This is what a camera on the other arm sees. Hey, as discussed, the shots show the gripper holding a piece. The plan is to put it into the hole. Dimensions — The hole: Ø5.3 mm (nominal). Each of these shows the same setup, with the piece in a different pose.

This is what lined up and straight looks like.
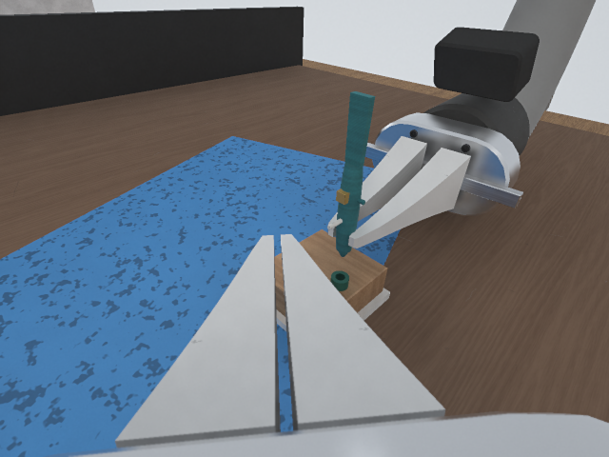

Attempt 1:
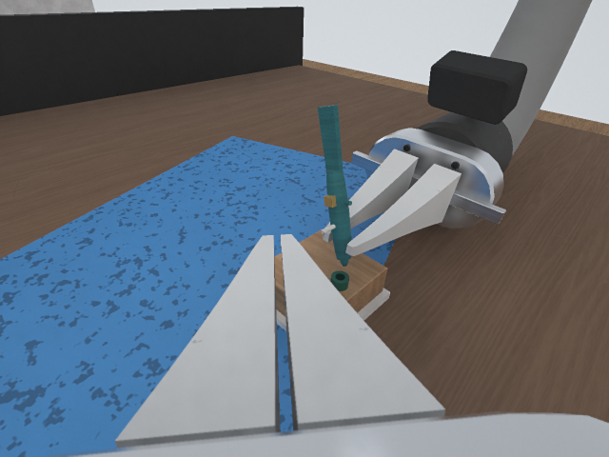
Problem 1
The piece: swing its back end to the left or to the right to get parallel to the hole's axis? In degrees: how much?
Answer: right, 12 degrees

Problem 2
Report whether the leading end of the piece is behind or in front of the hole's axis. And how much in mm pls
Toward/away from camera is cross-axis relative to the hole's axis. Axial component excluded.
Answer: behind, 0.4 mm

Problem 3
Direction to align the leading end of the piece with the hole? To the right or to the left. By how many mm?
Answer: left, 1.7 mm

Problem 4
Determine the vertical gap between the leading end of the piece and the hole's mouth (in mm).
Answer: 7.7 mm

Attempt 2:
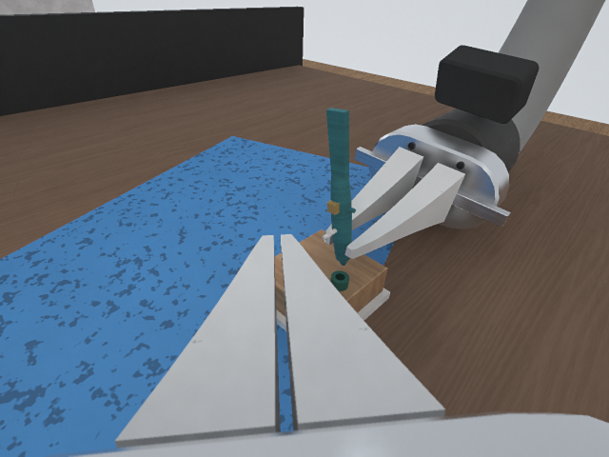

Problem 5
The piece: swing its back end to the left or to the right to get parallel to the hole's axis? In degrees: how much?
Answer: right, 7 degrees

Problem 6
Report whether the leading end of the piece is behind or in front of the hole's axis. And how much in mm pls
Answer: behind, 1.5 mm

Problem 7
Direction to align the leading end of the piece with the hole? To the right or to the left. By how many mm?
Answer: left, 0.9 mm

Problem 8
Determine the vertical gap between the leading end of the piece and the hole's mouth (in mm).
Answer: 7.6 mm

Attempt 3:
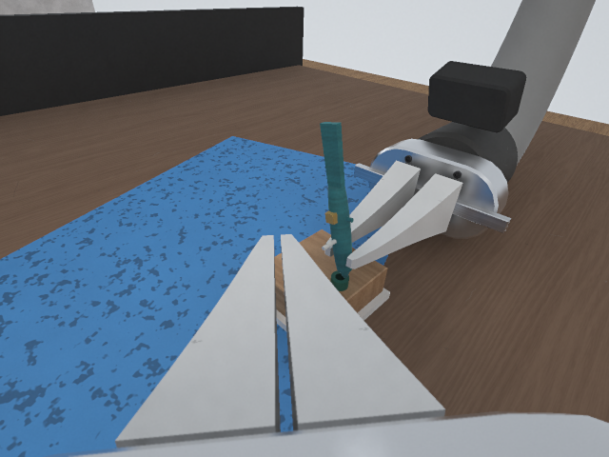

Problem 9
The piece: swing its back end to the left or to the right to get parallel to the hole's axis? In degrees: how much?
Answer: right, 11 degrees

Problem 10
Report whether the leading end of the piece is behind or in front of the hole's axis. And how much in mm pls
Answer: in front, 1.6 mm

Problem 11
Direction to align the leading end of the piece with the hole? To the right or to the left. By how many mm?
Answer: left, 2.6 mm

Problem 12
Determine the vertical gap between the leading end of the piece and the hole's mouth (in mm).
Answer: 2.0 mm

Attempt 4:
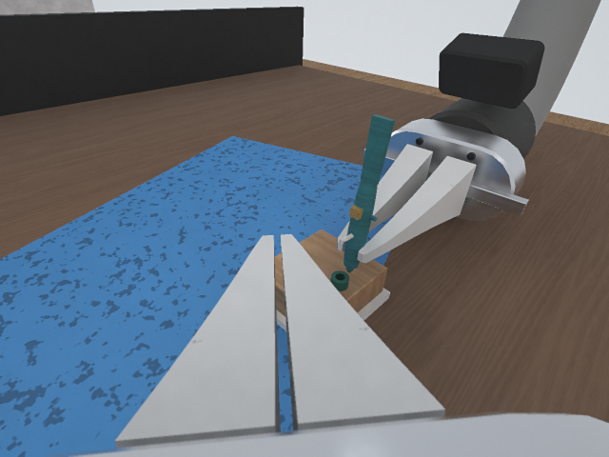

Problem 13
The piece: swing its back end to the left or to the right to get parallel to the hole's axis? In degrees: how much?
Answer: left, 4 degrees

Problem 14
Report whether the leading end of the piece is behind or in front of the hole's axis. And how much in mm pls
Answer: in front, 0.2 mm

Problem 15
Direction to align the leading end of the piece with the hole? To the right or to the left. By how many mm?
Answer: left, 4.2 mm

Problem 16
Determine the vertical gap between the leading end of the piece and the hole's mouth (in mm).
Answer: 4.8 mm

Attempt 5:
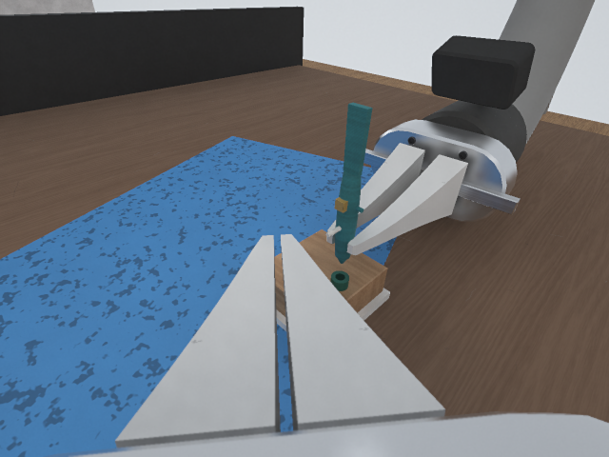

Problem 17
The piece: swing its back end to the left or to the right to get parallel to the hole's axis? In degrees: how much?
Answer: 0 degrees

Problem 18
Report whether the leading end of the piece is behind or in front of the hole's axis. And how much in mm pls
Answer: in front, 0.1 mm

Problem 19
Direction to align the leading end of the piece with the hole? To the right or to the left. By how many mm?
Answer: right, 0.1 mm

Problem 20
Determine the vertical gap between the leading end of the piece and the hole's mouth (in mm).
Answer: 10.2 mm

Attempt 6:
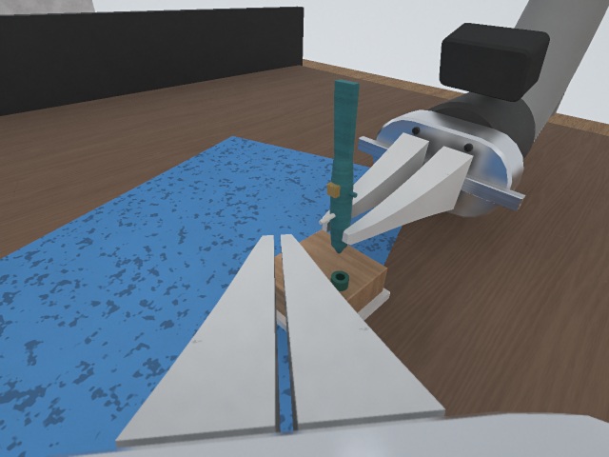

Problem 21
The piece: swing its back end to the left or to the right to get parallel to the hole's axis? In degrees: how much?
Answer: right, 3 degrees

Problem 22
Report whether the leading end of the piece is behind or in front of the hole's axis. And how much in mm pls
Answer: in front, 3.5 mm

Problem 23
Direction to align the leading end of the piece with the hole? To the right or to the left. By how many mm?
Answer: right, 2.1 mm

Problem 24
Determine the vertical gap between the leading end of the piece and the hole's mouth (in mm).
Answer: 19.3 mm

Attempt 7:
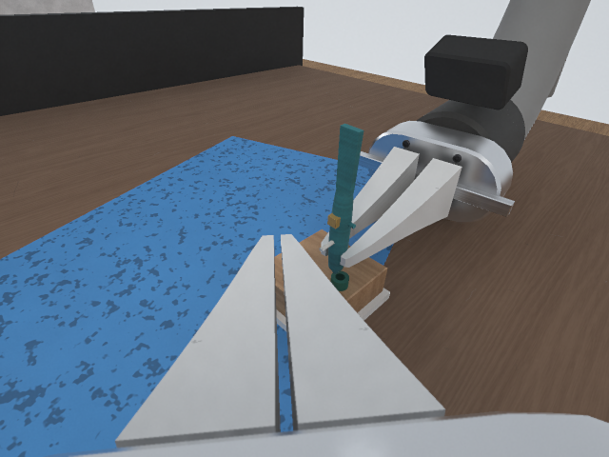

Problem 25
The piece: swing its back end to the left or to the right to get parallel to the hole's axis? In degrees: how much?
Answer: 0 degrees

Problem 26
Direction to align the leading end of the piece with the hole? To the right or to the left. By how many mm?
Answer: right, 2.9 mm

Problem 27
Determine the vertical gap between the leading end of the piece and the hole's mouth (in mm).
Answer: 2.7 mm
